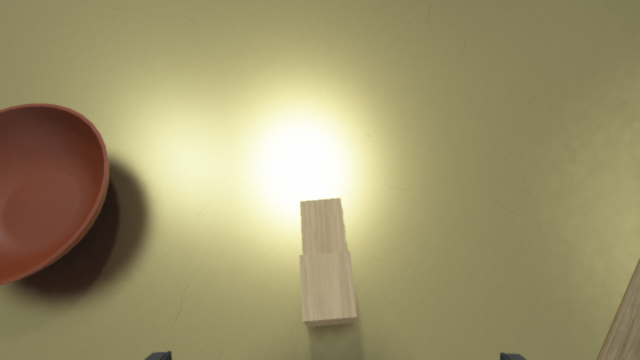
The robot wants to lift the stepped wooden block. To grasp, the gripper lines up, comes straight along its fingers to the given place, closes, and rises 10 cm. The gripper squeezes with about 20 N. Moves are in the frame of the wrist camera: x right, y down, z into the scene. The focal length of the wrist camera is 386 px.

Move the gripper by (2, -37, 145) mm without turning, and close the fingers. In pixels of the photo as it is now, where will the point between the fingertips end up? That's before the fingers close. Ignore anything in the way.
(328, 207)

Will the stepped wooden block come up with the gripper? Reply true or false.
false

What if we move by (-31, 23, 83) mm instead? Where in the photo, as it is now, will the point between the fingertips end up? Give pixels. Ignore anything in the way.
(270, 329)
